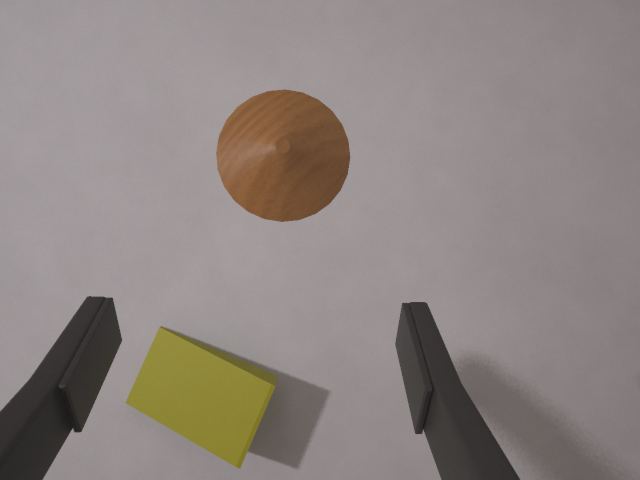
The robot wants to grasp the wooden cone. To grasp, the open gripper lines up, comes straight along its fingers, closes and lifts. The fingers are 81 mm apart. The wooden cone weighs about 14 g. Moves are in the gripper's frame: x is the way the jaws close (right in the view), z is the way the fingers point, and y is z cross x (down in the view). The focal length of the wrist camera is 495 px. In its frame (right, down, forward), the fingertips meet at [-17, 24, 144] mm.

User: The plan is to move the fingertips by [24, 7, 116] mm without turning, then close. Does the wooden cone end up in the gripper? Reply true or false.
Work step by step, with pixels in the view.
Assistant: Open fingertips: [244, 175] and [406, 180]
Their height above the table: 3 mm
Way in: a finger hits the wooden cone at [242, 193].
Answer: false

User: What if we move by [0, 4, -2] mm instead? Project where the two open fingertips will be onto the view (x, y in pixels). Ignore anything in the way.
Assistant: [117, 333] and [397, 337]

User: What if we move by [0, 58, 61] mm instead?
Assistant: [183, 327] and [360, 330]

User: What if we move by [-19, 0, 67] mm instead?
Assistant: [123, 207] and [325, 212]

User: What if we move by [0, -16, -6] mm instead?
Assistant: [100, 285] and [409, 291]

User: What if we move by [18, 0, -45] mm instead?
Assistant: [135, 463] and [512, 464]

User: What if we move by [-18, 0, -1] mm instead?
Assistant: [53, 321] and [338, 325]

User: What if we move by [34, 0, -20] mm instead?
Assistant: [230, 371] and [539, 374]

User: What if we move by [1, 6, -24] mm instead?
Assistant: [95, 402] and [414, 405]
